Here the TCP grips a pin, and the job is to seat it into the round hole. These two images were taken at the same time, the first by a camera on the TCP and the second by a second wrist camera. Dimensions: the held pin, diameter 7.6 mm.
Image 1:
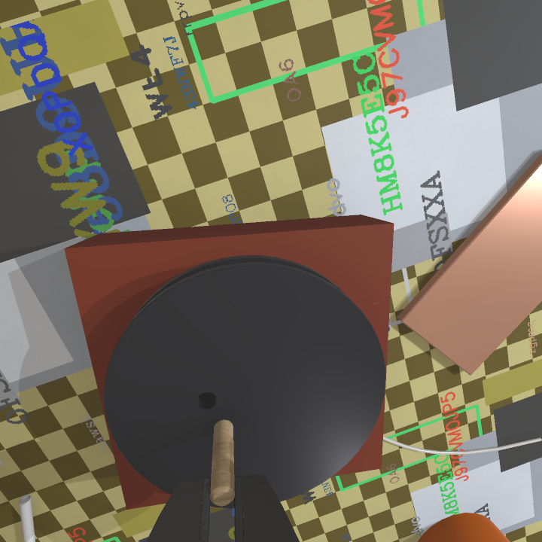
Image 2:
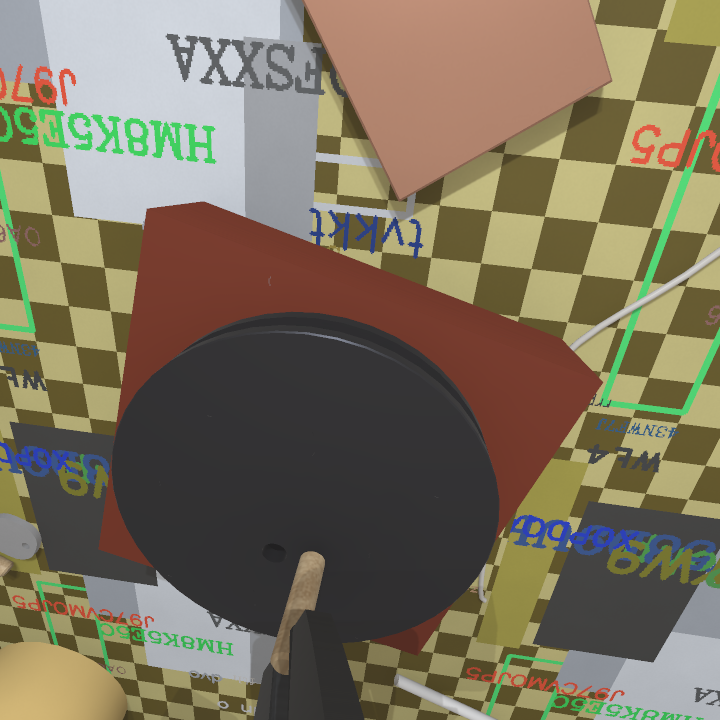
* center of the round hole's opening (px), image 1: (207, 400)
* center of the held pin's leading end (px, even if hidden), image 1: (223, 426)
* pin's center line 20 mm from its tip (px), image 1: (222, 467)
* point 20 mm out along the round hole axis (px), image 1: (203, 439)
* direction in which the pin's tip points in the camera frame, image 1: [-0.13, -0.25, 0.96]
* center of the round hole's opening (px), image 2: (274, 553)
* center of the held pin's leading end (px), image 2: (313, 558)
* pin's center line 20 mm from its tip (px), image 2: (296, 621)
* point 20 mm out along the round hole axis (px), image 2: (253, 613)
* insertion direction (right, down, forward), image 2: [0.09, -0.39, 0.92]
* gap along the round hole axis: 1.9 mm
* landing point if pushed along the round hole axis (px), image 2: (314, 553)
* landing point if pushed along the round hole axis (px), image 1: (223, 422)
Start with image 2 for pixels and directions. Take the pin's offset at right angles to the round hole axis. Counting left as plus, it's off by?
-11.8 mm
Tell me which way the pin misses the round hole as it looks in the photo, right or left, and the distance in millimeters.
Right, 11.8 millimeters
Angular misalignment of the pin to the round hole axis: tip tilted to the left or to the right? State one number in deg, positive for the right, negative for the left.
1.1
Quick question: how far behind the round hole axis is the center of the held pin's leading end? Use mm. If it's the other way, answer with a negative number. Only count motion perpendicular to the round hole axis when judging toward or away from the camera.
-4.5
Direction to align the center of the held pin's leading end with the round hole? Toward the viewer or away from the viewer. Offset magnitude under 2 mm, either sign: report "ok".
away
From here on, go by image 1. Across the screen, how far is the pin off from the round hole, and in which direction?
7.0 mm to the right
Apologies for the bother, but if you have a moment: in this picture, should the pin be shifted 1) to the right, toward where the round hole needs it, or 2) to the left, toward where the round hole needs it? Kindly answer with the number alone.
2
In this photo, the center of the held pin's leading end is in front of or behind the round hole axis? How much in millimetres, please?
10.5 mm behind
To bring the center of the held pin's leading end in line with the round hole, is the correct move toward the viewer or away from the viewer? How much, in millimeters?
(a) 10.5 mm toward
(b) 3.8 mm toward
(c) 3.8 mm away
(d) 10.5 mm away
a
